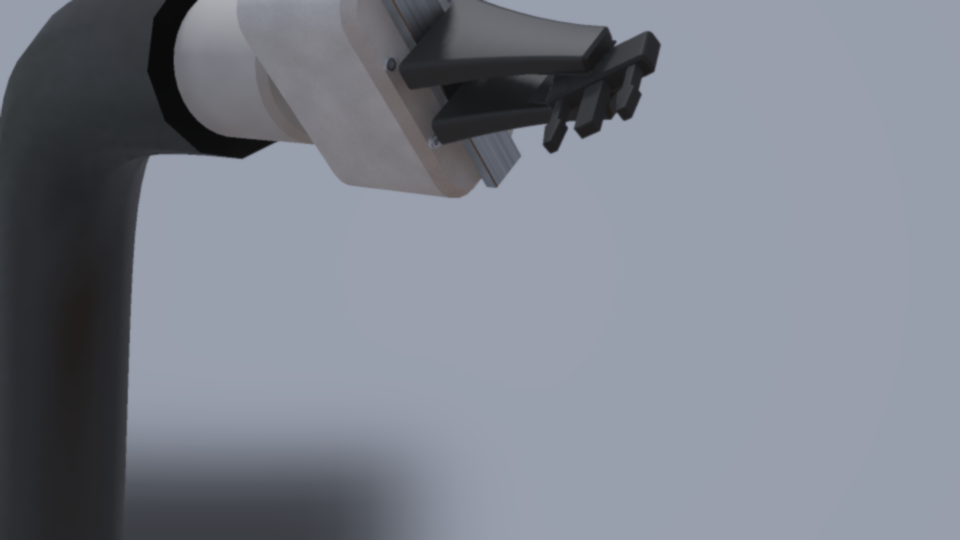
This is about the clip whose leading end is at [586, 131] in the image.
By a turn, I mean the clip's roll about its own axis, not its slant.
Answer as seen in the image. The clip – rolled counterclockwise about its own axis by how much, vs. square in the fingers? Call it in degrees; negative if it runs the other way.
+13.4
